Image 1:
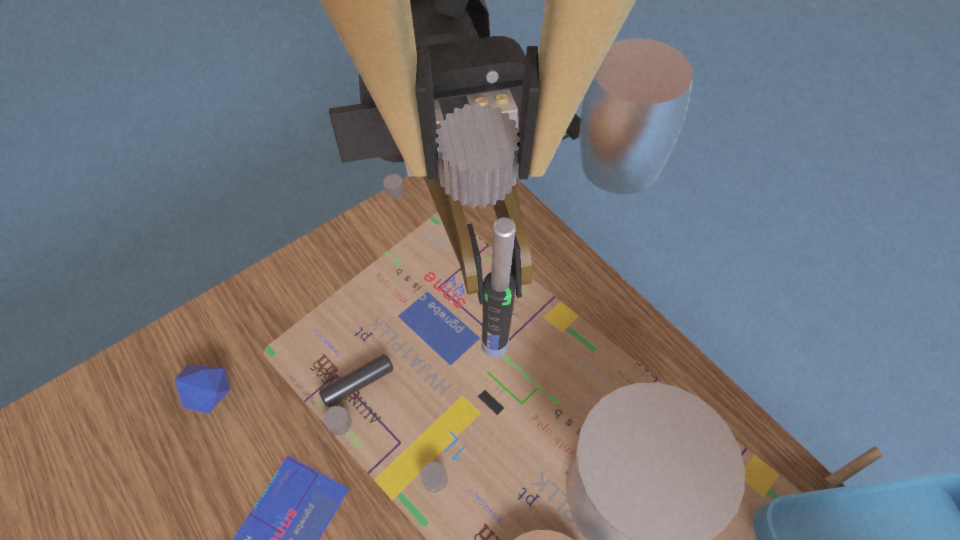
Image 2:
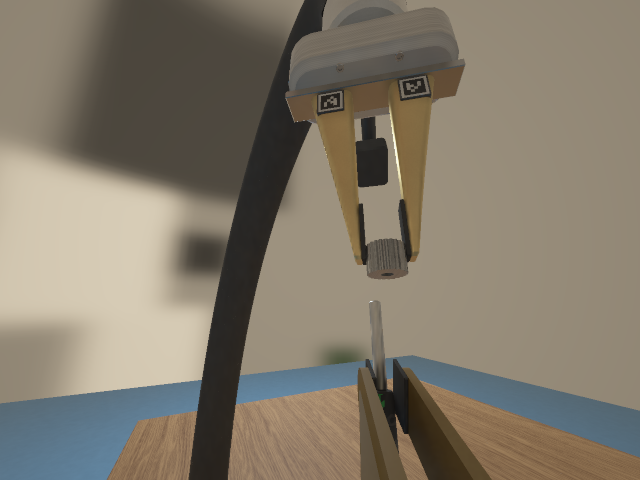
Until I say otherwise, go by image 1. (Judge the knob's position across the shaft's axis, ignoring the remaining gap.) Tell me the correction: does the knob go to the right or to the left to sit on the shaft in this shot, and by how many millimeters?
To the right, 6.9 millimeters

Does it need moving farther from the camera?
No.

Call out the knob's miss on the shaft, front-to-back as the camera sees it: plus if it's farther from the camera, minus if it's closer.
+8.0 mm

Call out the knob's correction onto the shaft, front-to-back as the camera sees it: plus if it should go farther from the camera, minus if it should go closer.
-8.0 mm
